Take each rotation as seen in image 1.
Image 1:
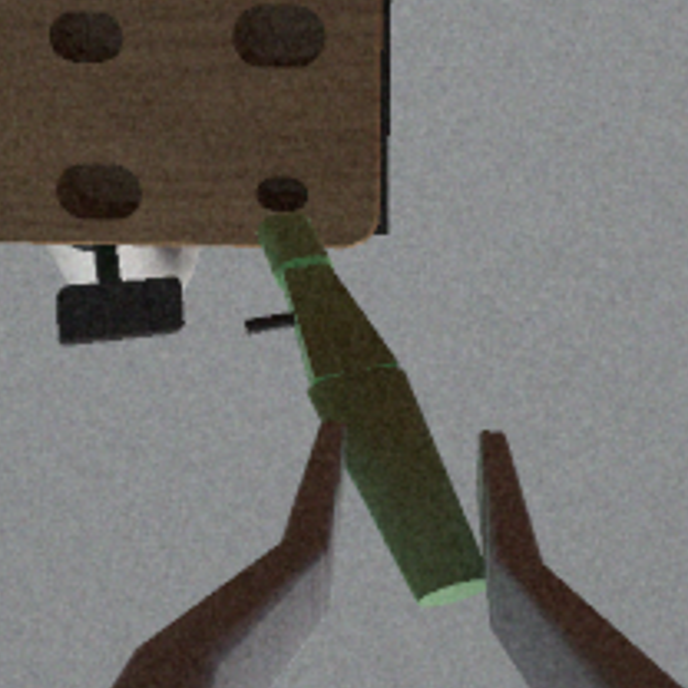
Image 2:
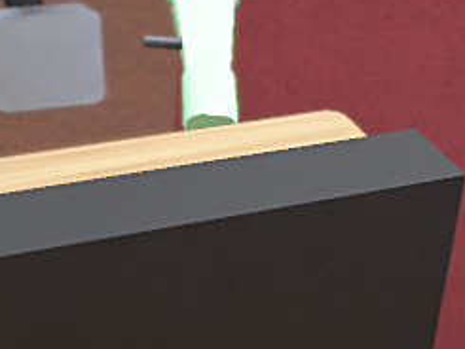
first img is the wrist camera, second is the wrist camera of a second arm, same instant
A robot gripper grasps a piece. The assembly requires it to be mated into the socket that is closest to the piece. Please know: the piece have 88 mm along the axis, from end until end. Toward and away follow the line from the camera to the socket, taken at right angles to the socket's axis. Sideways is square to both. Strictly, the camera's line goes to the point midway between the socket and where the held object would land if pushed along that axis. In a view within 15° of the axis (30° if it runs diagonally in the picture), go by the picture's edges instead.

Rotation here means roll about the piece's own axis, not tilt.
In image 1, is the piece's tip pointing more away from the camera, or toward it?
away

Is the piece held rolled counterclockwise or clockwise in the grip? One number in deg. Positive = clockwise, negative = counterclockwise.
3
